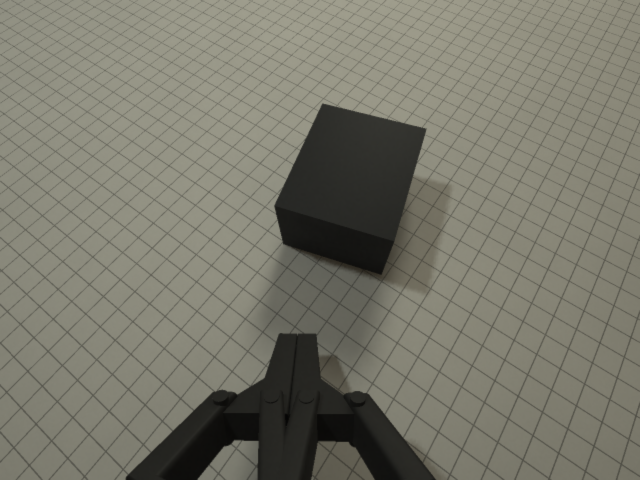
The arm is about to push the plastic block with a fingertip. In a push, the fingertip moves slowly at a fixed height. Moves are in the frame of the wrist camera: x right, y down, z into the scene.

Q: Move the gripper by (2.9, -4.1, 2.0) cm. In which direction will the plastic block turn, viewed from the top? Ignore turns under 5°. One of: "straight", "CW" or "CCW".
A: CCW

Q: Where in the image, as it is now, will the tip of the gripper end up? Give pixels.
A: (367, 238)

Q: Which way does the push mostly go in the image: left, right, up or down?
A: up

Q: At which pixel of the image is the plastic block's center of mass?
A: (351, 188)

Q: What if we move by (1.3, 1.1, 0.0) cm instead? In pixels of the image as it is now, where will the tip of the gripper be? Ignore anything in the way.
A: (330, 373)
